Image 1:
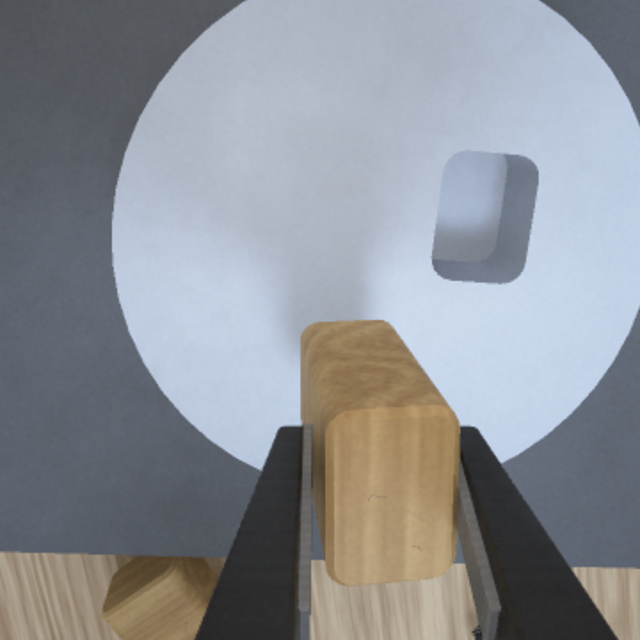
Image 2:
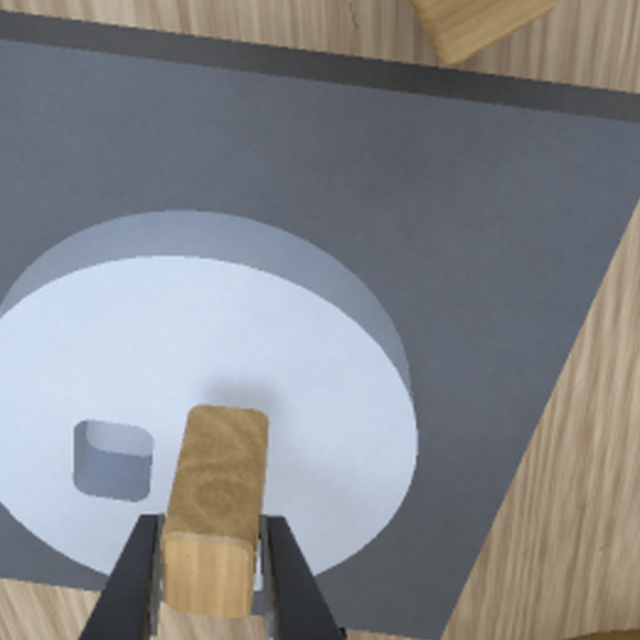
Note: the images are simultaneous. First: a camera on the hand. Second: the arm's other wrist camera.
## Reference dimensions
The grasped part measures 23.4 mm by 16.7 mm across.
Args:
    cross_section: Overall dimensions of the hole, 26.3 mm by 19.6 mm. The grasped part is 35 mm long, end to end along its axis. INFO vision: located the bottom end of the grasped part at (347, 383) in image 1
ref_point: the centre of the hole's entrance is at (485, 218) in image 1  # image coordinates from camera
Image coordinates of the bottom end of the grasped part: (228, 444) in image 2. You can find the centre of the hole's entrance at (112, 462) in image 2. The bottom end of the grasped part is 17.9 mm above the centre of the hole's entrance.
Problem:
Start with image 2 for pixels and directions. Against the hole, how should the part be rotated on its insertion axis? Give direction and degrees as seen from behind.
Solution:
Clockwise 6°
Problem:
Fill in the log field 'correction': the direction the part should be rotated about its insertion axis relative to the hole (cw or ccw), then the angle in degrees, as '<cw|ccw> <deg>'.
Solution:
cw 6
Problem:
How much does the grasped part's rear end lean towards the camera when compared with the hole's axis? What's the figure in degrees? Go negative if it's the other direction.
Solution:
-2
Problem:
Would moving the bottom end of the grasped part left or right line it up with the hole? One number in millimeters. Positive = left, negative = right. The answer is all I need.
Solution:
25.1
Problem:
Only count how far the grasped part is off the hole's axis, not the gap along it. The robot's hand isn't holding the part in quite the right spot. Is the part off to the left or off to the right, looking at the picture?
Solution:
It's off to the right.
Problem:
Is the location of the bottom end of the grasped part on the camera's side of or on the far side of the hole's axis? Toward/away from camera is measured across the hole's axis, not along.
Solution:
camera's side
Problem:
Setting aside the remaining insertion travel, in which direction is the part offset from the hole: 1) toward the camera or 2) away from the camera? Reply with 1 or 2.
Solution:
1
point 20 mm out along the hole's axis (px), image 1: (525, 242)
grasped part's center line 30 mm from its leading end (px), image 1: (385, 479)
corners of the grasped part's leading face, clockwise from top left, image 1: (305, 326), (389, 322), (388, 438), (306, 443)
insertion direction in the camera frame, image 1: [-0.09, -0.19, 0.98]
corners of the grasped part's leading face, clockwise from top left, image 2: (193, 404), (265, 410), (261, 482), (194, 476)
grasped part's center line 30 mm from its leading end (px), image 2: (209, 559)
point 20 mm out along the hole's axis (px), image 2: (96, 523)
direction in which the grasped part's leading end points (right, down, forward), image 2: [0.14, -0.64, 0.75]
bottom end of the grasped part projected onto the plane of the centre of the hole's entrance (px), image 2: (234, 390)
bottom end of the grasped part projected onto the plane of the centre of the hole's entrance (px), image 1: (336, 343)
